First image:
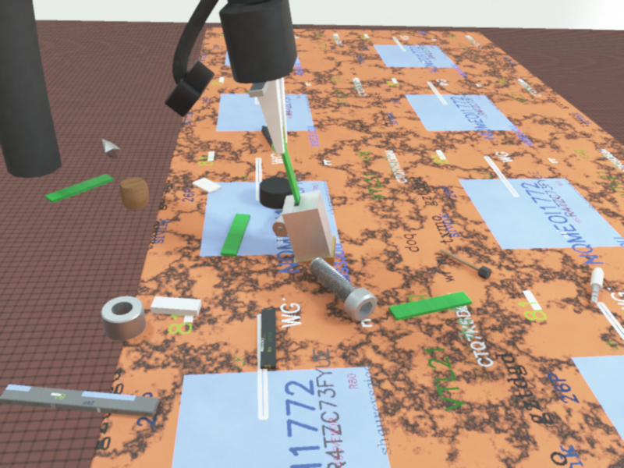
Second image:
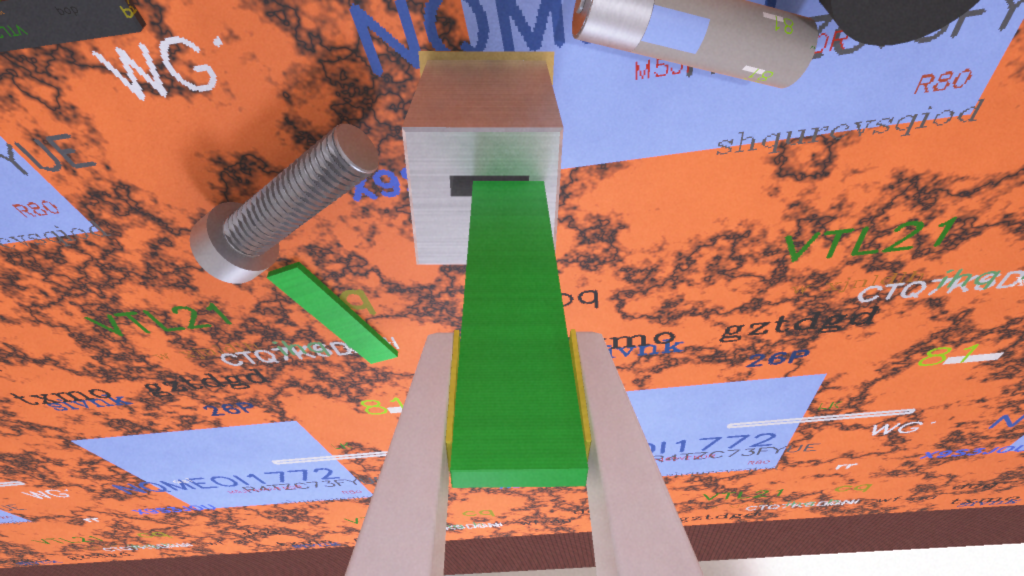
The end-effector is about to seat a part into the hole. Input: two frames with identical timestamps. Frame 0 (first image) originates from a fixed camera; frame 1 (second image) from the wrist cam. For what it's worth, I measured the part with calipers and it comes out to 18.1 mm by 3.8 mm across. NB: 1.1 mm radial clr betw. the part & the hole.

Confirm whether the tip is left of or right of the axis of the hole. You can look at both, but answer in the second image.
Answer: Right
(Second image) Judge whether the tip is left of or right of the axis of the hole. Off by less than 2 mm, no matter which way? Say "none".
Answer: Right
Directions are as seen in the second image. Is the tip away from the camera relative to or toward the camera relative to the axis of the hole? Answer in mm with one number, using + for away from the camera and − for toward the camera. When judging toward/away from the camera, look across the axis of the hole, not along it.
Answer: 0.4
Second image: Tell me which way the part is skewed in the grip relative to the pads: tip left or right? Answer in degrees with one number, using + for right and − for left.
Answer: 0.0
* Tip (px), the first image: (297, 199)
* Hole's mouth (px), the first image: (297, 201)
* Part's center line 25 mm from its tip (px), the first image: (292, 179)
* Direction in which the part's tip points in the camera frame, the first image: [0.23, 0.83, 0.50]
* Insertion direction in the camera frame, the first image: [0.23, 0.83, 0.50]
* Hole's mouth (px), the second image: (489, 186)
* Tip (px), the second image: (508, 187)
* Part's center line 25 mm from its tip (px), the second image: (510, 237)
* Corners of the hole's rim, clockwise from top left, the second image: (449, 175), (529, 175), (528, 196), (450, 196)
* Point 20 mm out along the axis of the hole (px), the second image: (488, 224)
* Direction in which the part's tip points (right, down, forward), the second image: [-0.02, -0.59, 0.81]
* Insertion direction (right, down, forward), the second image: [-0.02, -0.59, 0.81]
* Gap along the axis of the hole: 0.1 mm
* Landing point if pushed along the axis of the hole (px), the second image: (508, 187)
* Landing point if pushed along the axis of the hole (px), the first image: (297, 199)
